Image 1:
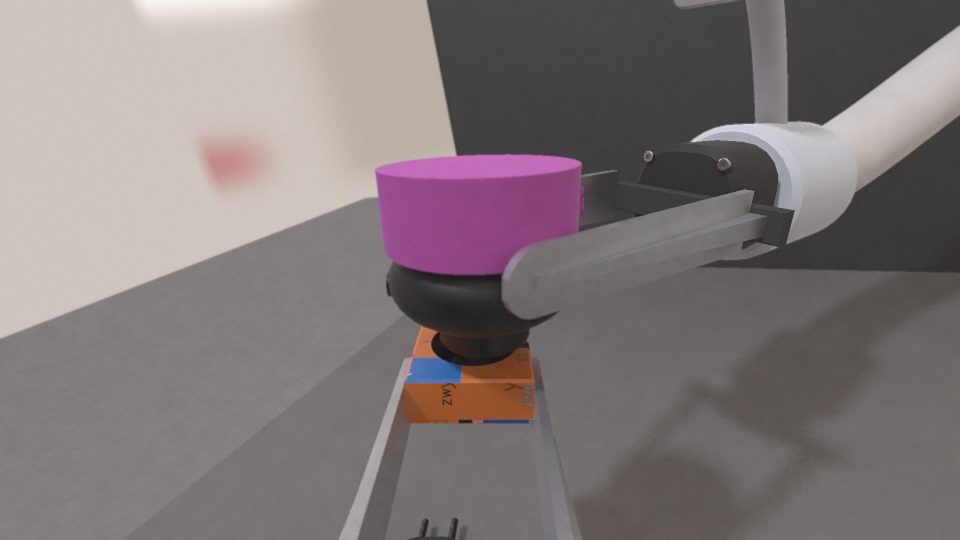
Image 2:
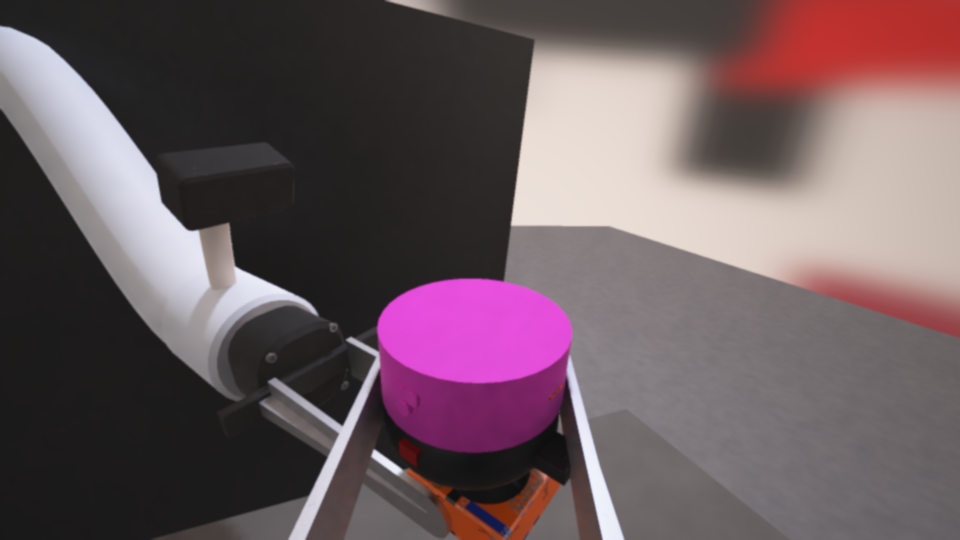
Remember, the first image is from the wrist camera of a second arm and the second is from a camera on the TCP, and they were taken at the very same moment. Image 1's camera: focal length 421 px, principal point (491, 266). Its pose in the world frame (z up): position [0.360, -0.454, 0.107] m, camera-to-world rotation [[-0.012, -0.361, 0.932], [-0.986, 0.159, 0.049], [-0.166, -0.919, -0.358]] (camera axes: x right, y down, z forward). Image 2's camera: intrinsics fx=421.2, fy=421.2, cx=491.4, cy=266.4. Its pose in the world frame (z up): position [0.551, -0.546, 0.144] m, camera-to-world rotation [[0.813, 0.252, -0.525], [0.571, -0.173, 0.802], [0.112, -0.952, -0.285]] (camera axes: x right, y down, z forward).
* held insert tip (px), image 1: (484, 334)
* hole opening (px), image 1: (474, 341)
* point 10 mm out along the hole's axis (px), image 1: (474, 315)
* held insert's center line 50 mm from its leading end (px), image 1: (479, 183)
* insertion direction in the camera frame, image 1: [0.00, 0.93, 0.36]
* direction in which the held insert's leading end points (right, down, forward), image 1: [0.03, 0.94, 0.34]
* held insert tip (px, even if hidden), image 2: (470, 453)
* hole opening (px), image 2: (488, 466)
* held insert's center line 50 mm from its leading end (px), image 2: (475, 335)
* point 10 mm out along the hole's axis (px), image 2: (489, 445)
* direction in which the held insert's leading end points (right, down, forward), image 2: [-0.05, 0.91, 0.41]
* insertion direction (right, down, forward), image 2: [-0.02, 0.91, 0.42]
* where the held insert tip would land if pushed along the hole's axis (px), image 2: (470, 465)
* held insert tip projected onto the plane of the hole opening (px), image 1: (484, 349)

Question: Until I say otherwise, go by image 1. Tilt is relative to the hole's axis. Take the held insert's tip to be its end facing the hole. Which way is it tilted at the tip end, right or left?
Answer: right

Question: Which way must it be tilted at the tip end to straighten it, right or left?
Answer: left

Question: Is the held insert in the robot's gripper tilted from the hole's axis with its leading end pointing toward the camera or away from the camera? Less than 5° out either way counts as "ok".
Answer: ok

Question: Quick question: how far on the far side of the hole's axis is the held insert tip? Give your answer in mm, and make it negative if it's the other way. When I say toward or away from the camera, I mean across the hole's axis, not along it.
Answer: -5.6

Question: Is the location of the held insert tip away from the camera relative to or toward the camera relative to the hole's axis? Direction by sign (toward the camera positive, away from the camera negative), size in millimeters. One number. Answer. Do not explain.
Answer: 5.6

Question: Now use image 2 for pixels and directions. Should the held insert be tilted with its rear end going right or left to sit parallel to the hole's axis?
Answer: left

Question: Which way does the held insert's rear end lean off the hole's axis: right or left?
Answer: right

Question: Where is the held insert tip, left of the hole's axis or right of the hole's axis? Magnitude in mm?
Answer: left, 6.6 mm

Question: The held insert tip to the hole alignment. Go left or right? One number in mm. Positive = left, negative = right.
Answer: -6.6
